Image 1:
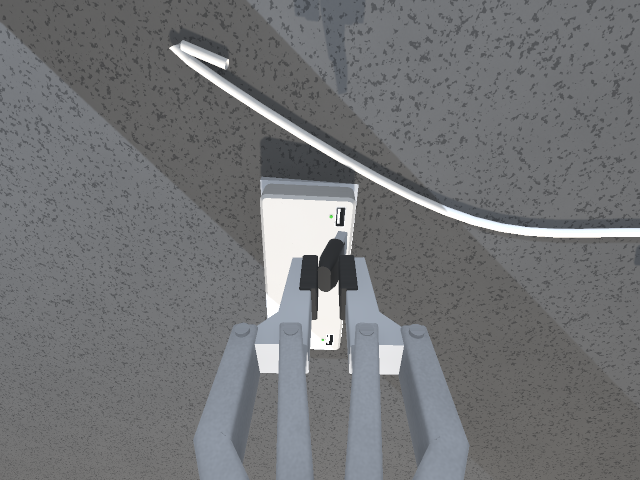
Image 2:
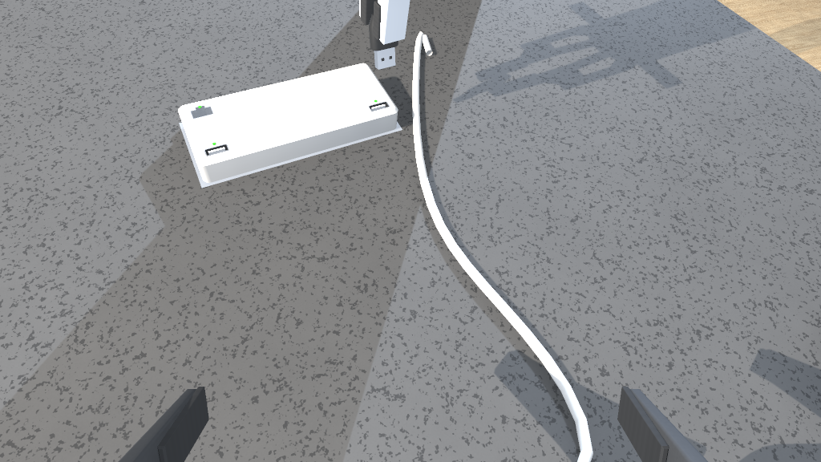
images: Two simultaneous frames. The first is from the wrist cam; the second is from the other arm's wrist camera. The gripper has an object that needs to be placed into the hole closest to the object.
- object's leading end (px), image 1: (342, 241)
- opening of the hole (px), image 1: (340, 217)
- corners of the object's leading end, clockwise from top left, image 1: (338, 230), (347, 231), (346, 252), (337, 251)
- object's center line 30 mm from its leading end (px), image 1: (325, 277)
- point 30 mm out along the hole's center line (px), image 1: (342, 246)
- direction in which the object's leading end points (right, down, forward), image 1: [0.31, -0.48, 0.82]
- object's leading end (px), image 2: (385, 66)
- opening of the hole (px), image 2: (379, 106)
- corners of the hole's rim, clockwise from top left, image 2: (368, 106), (385, 101), (389, 106), (371, 111)
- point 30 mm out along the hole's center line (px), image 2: (381, 68)
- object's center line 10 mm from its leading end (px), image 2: (384, 50)
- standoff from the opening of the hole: 30.8 mm
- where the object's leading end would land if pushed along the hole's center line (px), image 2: (383, 105)
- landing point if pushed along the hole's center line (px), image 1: (340, 212)
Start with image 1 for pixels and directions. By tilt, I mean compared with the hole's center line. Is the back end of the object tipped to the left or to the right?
left
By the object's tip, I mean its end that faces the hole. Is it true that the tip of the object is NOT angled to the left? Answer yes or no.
yes
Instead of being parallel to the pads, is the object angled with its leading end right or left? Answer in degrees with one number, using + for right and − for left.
+16
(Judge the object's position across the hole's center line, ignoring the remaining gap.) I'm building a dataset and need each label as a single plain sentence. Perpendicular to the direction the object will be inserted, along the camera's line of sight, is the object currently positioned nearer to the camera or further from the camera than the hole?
It is positioned nearer to the camera.
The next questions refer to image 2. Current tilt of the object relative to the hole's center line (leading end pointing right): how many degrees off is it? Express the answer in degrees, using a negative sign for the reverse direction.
+6
